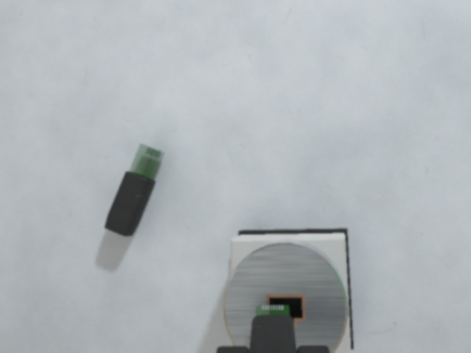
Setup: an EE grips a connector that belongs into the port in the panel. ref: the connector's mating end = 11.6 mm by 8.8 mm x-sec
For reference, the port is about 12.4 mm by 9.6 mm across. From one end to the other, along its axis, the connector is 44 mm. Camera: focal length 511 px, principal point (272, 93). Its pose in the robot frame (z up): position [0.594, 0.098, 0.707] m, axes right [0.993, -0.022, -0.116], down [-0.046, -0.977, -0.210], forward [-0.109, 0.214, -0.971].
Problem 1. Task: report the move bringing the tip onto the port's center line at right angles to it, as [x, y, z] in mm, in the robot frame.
[4.3, 1.2, 0.0]
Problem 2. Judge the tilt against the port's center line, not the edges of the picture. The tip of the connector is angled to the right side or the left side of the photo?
It is angled to the left side.
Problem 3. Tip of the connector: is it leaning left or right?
Left.
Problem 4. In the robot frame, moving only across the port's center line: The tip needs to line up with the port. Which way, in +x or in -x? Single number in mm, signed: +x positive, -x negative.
4
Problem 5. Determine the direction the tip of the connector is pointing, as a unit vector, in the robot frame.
[-0.11, 0.21, -0.97]
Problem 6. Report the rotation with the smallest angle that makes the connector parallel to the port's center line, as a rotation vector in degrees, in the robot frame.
[-12, -6, 0]
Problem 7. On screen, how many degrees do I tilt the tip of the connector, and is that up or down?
12°, down
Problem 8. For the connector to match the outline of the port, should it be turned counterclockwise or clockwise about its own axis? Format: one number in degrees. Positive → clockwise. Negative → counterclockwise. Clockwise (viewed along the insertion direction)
-2
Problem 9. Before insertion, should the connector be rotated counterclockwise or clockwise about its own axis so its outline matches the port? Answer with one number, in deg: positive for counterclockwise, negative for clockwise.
2
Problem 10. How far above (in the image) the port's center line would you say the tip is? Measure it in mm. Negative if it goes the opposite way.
-1
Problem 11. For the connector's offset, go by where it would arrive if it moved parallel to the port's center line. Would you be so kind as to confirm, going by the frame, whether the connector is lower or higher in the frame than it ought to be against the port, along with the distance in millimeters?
Lower, 1 mm
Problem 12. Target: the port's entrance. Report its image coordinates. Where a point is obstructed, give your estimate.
(285, 307)
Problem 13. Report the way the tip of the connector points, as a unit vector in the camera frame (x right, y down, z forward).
[0.00, 0.00, 1.00]
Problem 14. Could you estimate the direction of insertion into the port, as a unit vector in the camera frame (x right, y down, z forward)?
[0.12, 0.21, 0.97]
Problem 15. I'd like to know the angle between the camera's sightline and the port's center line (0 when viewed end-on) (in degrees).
12°
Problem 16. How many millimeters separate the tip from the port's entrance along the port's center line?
Hard to tell from nearly end-on: roughly 0 to 11 mm. A look from the side would help.
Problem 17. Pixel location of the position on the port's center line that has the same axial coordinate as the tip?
(284, 310)
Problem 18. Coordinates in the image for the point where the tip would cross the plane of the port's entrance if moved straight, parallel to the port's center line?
(274, 311)
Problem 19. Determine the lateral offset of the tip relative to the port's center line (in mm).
4 mm
